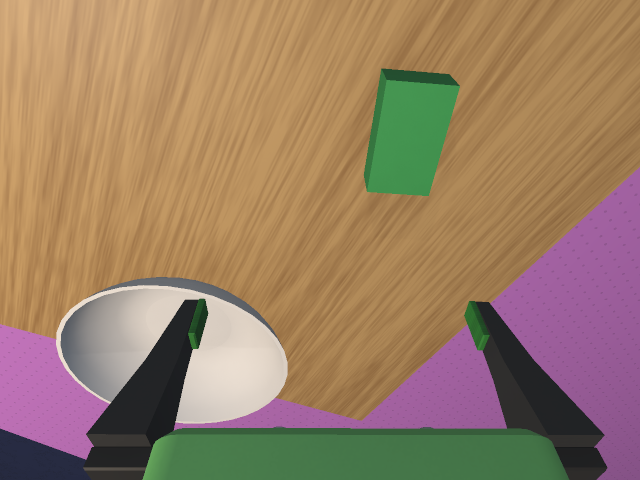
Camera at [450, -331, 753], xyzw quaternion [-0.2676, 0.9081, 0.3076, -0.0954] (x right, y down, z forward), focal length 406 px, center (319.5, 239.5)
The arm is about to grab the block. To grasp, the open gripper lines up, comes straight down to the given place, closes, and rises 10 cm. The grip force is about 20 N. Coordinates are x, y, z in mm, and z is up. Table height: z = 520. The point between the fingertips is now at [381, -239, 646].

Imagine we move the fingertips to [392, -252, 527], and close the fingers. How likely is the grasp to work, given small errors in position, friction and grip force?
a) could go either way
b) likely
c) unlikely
c
